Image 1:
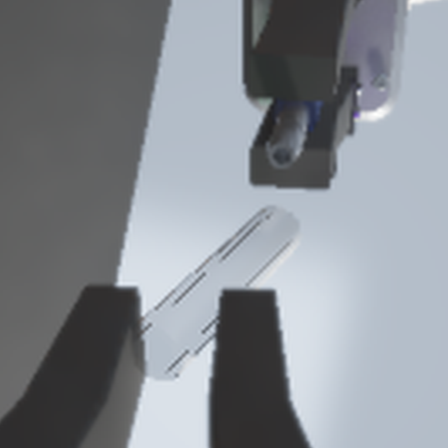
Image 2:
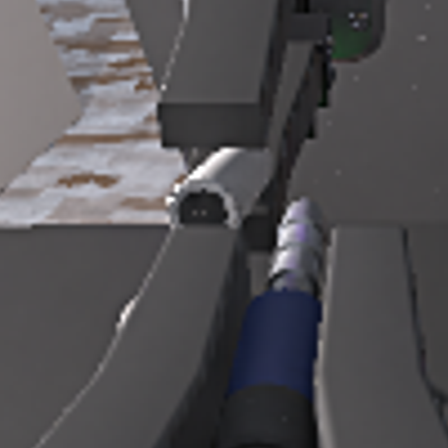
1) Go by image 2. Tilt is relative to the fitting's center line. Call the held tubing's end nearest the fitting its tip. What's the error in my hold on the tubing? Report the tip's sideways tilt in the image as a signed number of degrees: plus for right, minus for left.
-4°

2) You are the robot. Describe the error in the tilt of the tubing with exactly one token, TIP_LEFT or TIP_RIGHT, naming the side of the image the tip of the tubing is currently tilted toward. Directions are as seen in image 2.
TIP_LEFT

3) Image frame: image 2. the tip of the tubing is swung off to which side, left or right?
left

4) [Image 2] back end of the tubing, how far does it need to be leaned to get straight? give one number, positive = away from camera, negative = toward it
-16°

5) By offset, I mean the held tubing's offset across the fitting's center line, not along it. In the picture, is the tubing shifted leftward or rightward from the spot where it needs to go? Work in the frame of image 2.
It's shifted leftward.

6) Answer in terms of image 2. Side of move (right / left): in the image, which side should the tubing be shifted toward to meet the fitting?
Right

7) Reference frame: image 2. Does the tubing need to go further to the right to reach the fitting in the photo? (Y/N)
Y

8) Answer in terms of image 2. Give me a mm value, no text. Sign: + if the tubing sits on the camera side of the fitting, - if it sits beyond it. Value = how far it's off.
-4.4

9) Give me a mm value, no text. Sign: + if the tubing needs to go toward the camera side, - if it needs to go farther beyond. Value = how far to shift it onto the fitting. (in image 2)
4.4
